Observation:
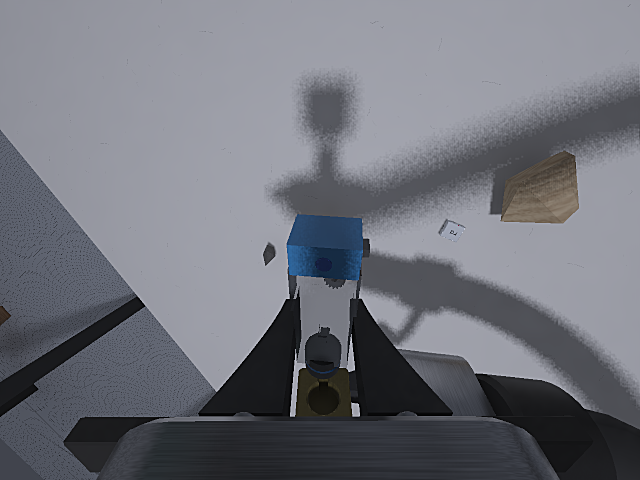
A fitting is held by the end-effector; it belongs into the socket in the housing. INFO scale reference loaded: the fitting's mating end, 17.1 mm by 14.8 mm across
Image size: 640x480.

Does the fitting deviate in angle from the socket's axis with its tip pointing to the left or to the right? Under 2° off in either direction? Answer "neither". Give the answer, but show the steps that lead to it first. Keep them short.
Tip at (322, 362)
50 mm back along its center line: (325, 274)
If it were straight, that would be at (321, 267)
The difference has a component of 4.1 px to the right
At about 3.11 px/mm, that's 4.1 / 3.11 = 1.3 mm
Its rear end leans asin(1.3 / 50) = 1° that way, so its tip points to the left
So: neither
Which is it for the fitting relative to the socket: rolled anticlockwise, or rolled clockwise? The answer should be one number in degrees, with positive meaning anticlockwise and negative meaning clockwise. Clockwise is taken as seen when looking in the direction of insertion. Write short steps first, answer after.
Across its tip, its midline runs from (306, 361) to (339, 364)
Matched to the socket, that would run from (306, 362) to (339, 362)
So it's rolled about 6° clockwise
So: -6
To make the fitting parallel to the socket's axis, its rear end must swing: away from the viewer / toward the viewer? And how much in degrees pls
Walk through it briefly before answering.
If it were straight, the fitting would be seen about 34° from end-on
It's seen about 31° from end-on
Its rear end leans 34 - 31 = 3° toward the viewer, so its tip points away from the viewer
So: 3° away
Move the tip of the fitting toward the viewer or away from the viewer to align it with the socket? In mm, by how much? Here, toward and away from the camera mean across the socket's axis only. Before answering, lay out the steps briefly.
Tip at (322, 362), socket at (323, 396)
Gap along the axis ≈ 30.3 mm
Pushed straight in, it lands at (323, 401)
Its miss has a component of 5.0 px toward the viewer
Scale that way ≈ 2.11 px/mm
Offset = 5.0 / 2.11 = 2.4 mm
So: 2.4 mm away
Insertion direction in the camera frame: [0.01, 0.85, 0.52]
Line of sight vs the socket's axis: 29°
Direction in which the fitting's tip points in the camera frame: [-0.01, 0.82, 0.58]
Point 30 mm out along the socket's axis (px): (323, 358)
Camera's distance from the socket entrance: 15.3 cm
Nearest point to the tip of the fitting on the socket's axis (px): (323, 357)
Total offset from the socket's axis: 2.4 mm
